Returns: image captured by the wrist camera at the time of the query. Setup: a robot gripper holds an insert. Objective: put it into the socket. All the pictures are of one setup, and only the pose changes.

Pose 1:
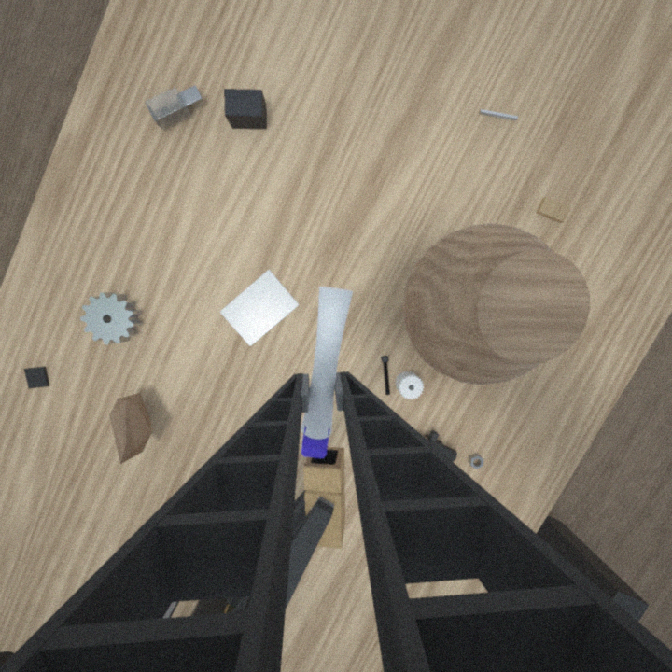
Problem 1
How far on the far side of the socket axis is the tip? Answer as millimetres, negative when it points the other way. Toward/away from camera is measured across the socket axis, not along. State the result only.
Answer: -3.5
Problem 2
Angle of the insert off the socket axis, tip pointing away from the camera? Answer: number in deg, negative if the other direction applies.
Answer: -1
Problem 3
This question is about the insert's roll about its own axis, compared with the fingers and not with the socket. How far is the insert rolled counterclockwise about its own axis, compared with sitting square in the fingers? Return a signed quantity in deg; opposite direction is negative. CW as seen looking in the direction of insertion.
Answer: 0
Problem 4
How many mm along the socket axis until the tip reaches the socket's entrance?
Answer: 4.8 mm

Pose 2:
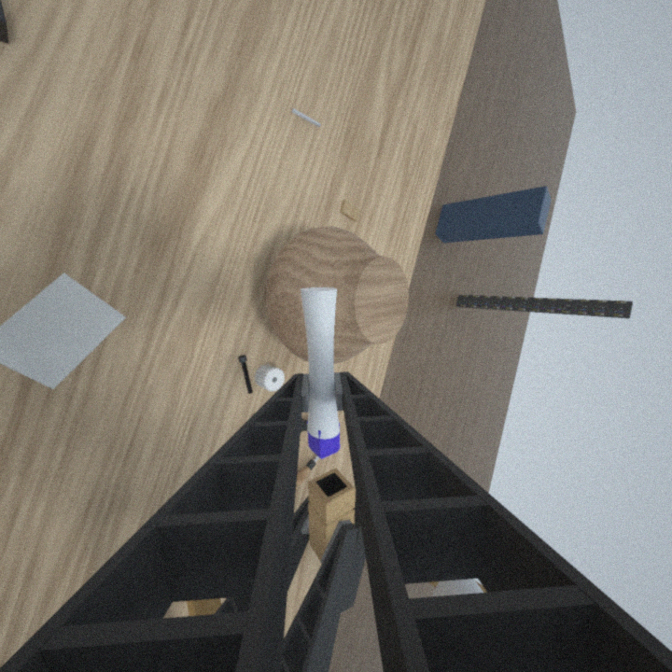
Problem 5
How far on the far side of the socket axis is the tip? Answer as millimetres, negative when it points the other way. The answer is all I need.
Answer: -2.0
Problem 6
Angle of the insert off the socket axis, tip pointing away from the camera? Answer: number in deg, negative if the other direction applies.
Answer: -4
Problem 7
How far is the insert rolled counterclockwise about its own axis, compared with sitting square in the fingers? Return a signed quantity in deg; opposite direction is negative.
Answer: +32
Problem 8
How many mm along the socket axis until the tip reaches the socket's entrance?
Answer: 18.1 mm

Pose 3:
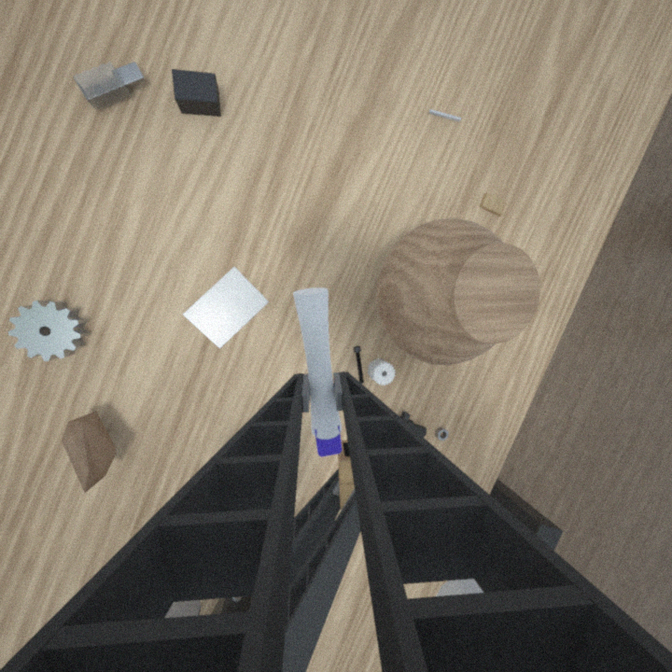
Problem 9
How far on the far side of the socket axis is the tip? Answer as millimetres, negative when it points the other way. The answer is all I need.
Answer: -7.0
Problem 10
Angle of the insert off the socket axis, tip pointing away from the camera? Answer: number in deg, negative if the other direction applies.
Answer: +2
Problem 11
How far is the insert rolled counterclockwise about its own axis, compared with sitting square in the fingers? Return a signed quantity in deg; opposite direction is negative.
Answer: +5
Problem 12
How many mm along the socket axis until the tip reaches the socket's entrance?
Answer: 5.3 mm
